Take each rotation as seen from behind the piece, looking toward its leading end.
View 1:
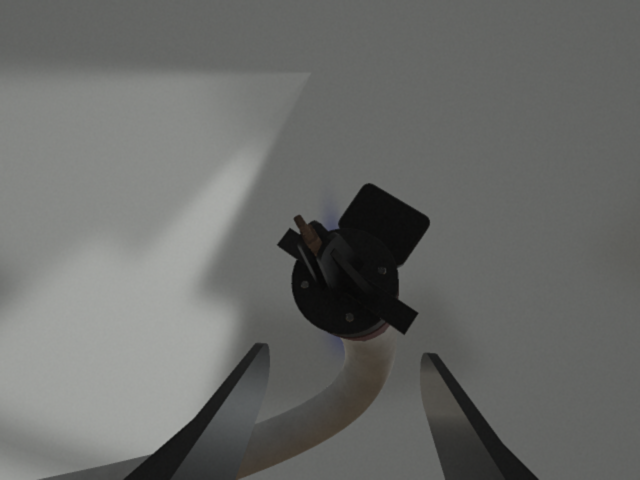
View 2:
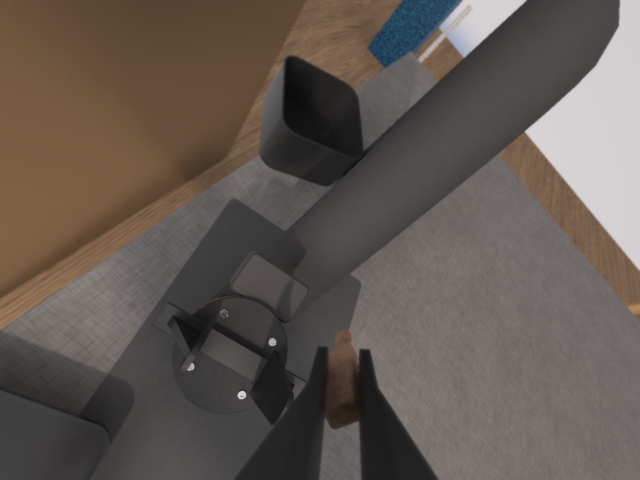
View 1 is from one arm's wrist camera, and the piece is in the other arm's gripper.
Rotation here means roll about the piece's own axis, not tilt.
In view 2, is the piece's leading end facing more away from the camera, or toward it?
away
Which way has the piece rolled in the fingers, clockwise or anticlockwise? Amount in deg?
anticlockwise, 27°
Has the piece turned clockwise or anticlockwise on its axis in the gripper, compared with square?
anticlockwise
